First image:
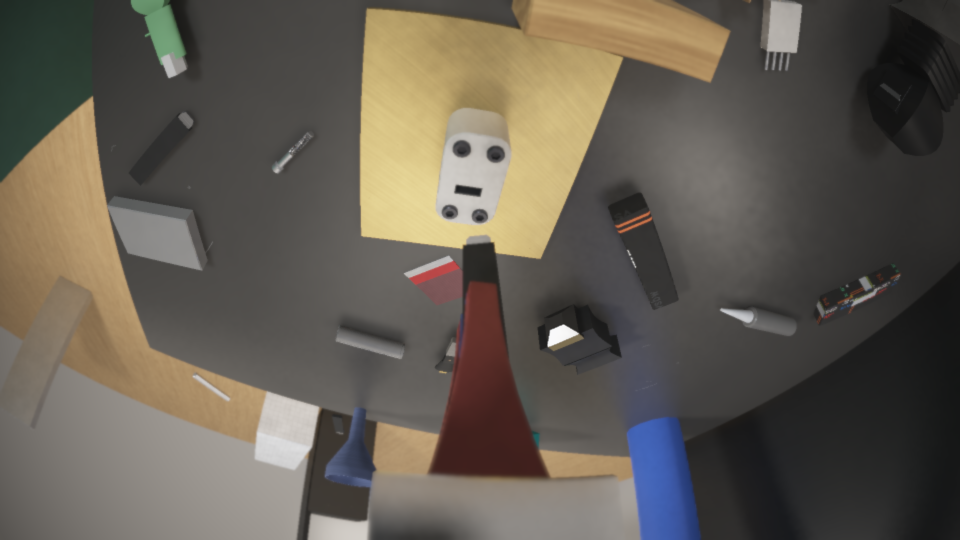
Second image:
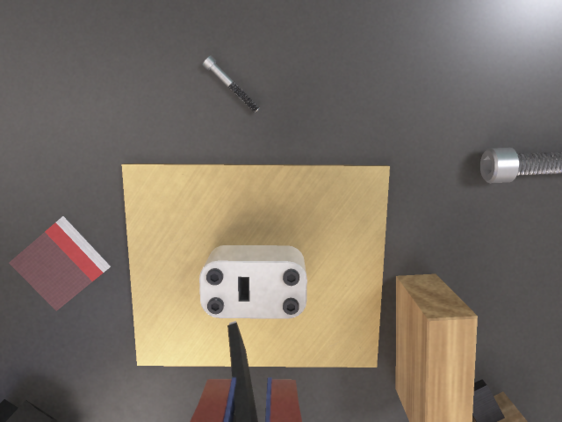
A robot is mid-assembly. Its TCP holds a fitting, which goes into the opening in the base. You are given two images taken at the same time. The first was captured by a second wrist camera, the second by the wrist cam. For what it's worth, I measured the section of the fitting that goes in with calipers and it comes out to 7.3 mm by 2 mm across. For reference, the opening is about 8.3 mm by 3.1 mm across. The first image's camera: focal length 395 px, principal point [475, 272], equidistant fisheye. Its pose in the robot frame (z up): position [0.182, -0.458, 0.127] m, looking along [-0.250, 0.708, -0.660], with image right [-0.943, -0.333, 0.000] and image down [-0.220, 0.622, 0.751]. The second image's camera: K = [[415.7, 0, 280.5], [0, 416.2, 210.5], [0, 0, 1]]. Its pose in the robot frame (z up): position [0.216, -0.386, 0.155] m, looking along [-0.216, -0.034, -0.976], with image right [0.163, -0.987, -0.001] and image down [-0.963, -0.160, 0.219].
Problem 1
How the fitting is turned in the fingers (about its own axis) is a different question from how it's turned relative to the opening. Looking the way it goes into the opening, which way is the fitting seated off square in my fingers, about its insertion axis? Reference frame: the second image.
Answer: Counterclockwise
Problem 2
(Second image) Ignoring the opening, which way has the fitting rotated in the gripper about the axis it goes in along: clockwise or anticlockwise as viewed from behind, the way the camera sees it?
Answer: anticlockwise
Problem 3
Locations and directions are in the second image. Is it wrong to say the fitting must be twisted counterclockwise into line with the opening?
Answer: Yes
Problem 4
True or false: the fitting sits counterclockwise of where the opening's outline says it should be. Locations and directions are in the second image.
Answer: True.
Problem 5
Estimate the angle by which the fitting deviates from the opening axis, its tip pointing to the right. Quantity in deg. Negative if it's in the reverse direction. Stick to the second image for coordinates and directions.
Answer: -10
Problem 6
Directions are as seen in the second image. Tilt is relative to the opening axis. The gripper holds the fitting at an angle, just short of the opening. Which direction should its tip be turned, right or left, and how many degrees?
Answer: Right, 10 degrees
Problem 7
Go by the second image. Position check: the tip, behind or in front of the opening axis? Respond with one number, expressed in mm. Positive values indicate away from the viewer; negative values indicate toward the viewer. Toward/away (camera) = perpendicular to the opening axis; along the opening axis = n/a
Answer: 3
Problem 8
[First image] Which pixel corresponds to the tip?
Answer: [478, 237]
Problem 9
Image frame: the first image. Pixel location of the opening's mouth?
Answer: [468, 190]
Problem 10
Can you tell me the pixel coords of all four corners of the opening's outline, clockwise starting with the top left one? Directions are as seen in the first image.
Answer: [456, 185], [481, 189], [479, 196], [455, 192]
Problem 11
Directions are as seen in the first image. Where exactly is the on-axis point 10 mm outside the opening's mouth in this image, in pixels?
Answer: [467, 209]
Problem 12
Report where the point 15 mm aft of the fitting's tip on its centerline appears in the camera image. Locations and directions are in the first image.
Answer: [480, 268]
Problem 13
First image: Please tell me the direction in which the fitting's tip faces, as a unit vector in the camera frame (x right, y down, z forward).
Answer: [-0.03, -0.63, 0.78]
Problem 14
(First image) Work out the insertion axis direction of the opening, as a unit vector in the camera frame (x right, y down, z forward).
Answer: [0.00, -0.75, 0.66]
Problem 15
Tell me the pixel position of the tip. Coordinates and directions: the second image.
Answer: [235, 329]
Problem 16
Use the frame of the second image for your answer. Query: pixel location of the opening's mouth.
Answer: [243, 289]
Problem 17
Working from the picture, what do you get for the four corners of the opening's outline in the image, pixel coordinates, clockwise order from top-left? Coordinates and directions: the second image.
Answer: [239, 277], [248, 277], [248, 300], [239, 300]
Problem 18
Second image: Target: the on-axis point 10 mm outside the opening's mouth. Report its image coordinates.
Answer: [241, 301]
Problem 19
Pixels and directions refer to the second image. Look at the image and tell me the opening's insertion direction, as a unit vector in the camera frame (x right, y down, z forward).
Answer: [0.00, -0.22, 0.98]
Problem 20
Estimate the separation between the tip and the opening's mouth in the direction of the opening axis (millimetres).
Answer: 21 mm
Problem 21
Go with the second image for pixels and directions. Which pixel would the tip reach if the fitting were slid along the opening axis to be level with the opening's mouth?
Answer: [242, 298]
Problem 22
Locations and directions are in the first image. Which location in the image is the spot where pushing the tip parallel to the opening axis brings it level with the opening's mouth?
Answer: [477, 193]
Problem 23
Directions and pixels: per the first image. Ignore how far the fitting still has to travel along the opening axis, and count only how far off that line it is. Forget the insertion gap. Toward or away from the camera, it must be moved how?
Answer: Toward the camera
